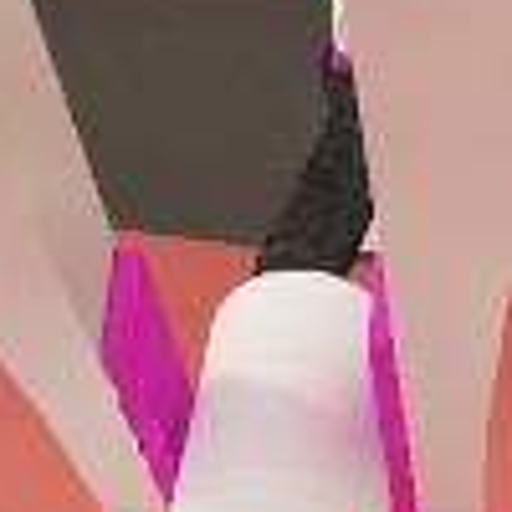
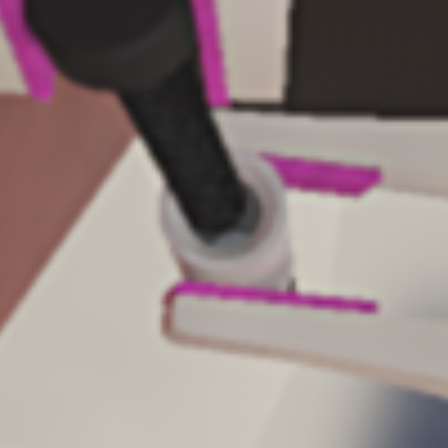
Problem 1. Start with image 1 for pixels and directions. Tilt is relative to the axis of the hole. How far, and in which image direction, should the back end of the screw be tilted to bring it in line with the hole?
8° to the left

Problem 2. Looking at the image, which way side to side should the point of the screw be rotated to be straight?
Right

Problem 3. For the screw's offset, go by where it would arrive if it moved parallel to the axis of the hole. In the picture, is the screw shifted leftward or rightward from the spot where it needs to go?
It's shifted leftward.

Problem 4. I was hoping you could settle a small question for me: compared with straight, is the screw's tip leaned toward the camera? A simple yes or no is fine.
Yes
